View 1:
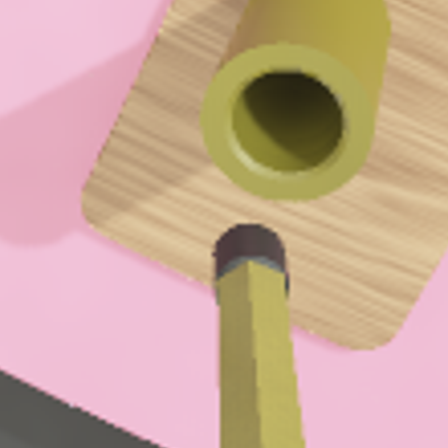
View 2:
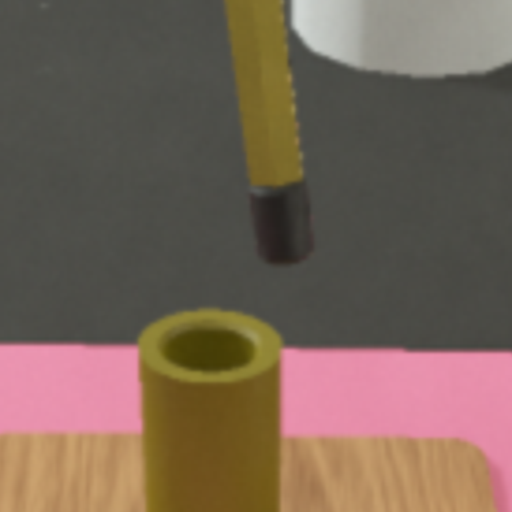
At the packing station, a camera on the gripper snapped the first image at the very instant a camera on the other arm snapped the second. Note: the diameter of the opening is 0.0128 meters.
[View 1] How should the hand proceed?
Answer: Swing the held pencil's rear end 9 degrees left and 7 degrees away from the camera, pivoting on its leading end. Move the held pencil 10.5 mm toward the camera. Then guide it straight in.

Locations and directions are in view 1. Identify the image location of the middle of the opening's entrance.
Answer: [286, 124]

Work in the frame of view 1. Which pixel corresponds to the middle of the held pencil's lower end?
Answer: [248, 252]

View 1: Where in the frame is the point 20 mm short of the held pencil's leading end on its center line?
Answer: [254, 333]

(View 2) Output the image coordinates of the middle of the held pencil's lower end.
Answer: [286, 257]

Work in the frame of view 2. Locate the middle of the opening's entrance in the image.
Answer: [210, 345]

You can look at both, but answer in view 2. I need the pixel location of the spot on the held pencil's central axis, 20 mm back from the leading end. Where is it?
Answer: [267, 107]

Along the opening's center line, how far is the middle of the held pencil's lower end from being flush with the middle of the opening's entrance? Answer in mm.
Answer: 12.5 mm

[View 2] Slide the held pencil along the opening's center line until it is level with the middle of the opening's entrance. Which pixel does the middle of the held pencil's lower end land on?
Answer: [285, 339]

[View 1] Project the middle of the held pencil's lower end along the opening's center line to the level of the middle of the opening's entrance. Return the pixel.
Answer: [264, 203]
